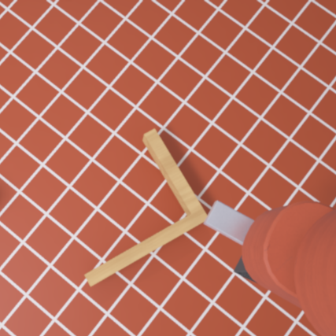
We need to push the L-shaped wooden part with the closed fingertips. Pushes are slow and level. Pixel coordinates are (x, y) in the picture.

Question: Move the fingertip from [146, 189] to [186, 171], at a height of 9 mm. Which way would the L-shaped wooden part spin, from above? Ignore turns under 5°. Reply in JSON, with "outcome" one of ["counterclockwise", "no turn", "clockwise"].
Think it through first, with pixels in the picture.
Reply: In the picture, it goes mostly right.
The center of mass is at [156, 215].
The push's line passes above the center of mass.
Pushing right, above the center of mass, turns it clockwise.
Answer: {"outcome": "clockwise"}
